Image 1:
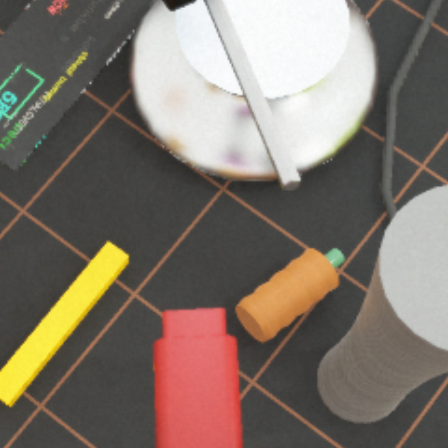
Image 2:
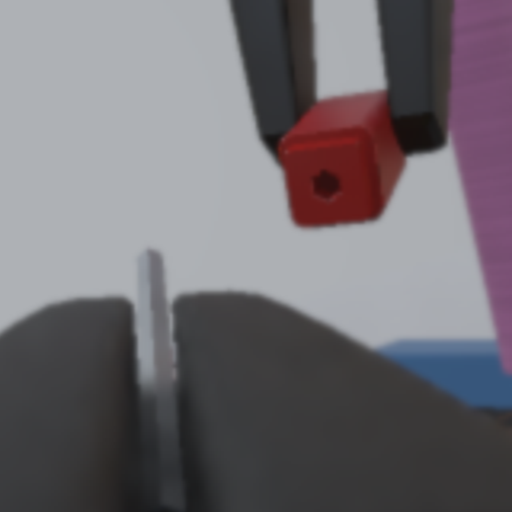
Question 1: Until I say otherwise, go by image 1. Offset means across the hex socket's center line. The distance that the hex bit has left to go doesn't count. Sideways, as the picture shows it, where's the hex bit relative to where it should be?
Too far right
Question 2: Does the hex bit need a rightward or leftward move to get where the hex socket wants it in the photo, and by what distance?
Leftward, 17.7 mm
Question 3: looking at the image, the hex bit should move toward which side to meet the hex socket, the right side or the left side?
the left side
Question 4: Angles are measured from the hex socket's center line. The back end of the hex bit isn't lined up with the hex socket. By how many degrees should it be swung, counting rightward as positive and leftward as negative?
+15°
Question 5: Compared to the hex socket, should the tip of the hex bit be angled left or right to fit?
Left.
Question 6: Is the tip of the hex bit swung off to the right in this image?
Yes.
